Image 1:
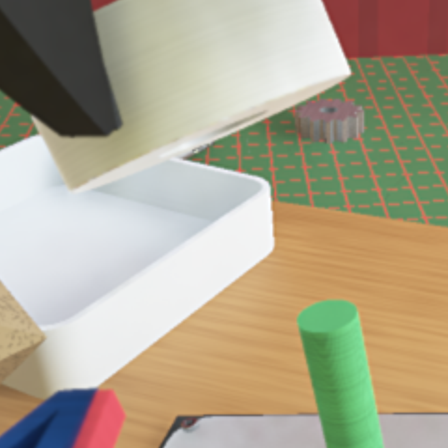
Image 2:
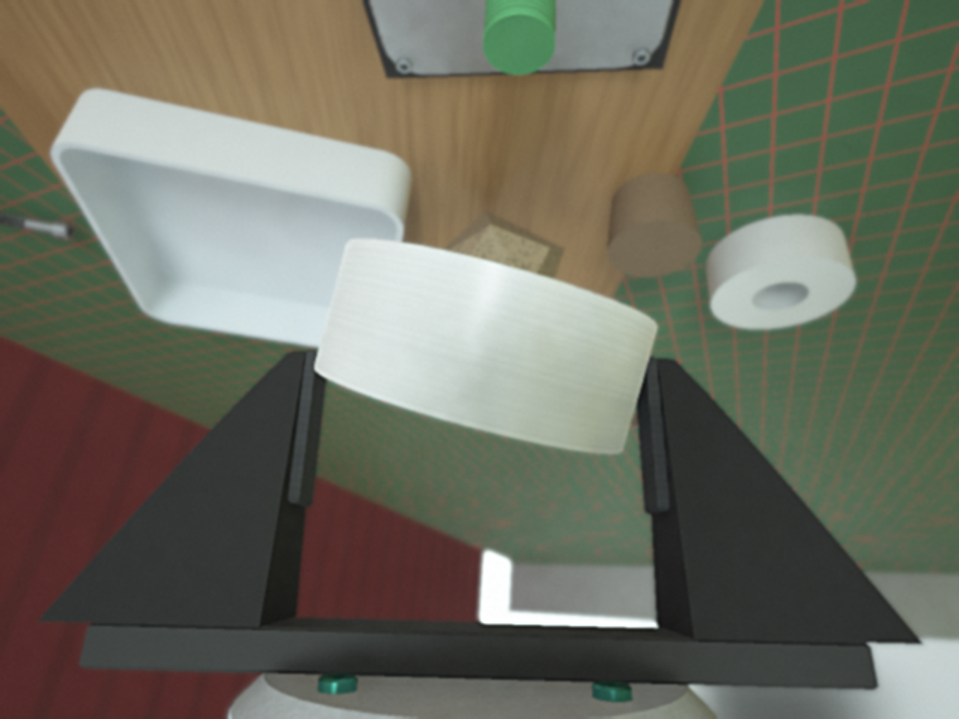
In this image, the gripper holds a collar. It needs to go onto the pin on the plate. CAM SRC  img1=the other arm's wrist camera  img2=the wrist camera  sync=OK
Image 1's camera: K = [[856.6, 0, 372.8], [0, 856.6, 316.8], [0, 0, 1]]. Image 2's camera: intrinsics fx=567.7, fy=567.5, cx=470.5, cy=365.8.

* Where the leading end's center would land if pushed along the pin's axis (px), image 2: (509, 110)

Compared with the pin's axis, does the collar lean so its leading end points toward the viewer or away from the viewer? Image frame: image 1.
Toward

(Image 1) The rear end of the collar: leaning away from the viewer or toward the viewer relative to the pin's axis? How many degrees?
Away, 20°
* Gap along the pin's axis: 39 mm

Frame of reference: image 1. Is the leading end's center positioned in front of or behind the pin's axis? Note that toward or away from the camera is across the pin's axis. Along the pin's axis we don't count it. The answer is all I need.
Behind

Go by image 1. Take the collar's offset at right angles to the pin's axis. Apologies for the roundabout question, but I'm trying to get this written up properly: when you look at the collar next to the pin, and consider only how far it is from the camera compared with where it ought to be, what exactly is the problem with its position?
It's too far from the camera
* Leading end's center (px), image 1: (213, 134)
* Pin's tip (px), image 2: (518, 46)
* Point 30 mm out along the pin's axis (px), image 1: (298, 179)
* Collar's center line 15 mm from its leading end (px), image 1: (178, 56)
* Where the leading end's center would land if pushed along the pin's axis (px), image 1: (259, 312)
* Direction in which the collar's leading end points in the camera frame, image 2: [0.26, -0.96, -0.03]
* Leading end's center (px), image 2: (500, 288)
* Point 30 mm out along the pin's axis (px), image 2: (511, 194)

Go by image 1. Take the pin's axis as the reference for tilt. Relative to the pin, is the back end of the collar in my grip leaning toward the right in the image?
No

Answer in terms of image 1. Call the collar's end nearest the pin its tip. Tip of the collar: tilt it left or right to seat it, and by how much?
Left by 11°
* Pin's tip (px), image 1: (327, 315)
